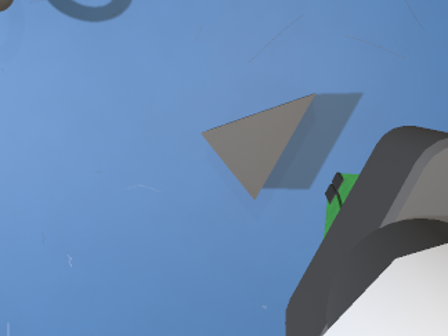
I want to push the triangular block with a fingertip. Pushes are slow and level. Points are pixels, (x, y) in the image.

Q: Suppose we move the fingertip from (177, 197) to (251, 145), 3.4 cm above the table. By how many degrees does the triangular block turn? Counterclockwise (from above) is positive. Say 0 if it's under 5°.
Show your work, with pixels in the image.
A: In the image, it goes mostly right.
The center of mass is at (258, 139).
The push's line passes through the center of mass.
Pushing right, through the center of mass, slides it with almost no turn.
Answer: 0
